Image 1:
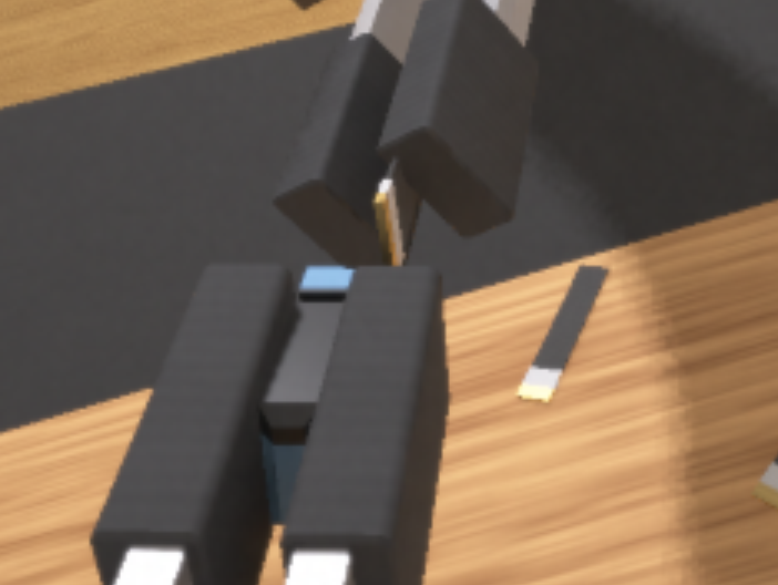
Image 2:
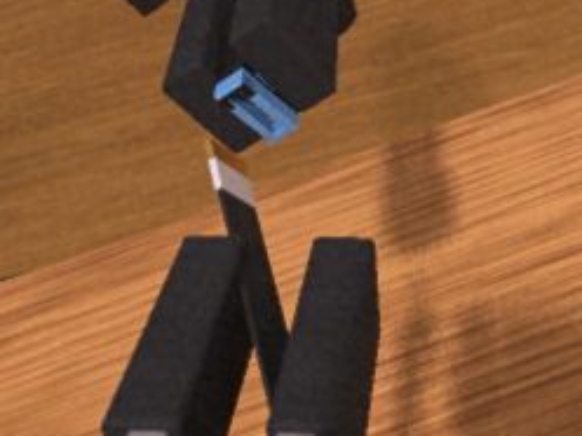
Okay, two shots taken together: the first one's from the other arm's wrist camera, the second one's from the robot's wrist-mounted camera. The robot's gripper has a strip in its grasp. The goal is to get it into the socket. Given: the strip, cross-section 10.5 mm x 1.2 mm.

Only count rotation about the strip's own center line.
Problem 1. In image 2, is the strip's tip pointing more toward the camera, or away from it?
away

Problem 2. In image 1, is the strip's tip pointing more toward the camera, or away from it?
toward

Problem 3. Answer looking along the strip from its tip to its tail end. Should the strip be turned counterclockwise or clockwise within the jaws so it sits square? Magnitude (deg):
22.3 deg counterclockwise
